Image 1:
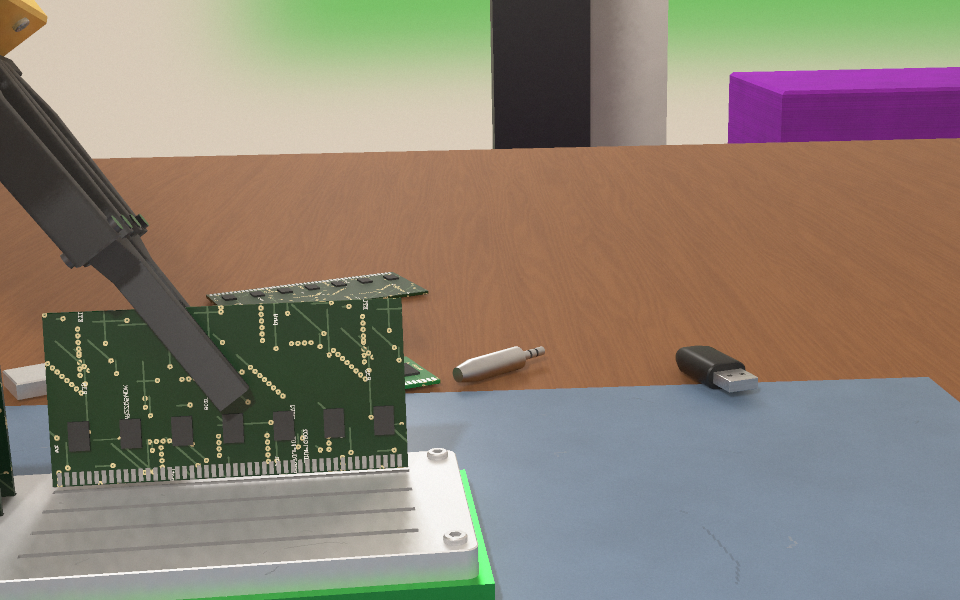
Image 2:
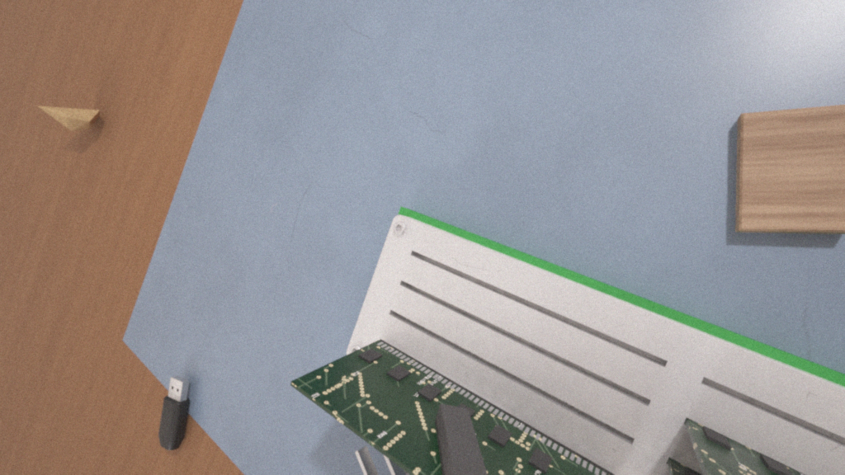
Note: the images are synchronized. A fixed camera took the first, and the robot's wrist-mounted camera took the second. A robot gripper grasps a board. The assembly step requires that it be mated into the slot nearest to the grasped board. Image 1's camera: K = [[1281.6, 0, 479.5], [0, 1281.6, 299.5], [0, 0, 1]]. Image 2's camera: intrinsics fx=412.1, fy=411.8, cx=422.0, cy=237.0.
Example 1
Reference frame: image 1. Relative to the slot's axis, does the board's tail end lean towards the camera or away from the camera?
away

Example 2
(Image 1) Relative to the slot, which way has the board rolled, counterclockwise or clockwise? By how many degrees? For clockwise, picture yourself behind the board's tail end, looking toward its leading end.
0°

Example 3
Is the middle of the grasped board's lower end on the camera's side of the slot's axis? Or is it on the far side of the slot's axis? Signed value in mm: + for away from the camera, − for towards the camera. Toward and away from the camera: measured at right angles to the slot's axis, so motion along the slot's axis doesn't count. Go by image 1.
-0.2
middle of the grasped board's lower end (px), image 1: [233, 476]
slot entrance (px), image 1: [233, 481]
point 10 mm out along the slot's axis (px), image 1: [231, 447]
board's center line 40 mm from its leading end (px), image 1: [225, 335]
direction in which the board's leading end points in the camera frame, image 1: [0.03, 1.00, 0.08]
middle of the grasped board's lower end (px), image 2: [480, 400]
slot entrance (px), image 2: [481, 400]
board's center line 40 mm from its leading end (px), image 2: [426, 457]
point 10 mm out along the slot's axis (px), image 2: [471, 407]
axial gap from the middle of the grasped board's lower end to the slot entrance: 1.4 mm
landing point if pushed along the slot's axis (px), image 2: [481, 399]
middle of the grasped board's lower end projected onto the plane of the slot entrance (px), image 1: [233, 481]

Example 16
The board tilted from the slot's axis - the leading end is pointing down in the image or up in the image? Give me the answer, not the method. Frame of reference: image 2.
up

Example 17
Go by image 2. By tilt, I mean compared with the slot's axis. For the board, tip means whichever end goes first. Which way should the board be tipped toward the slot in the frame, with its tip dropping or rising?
dropping
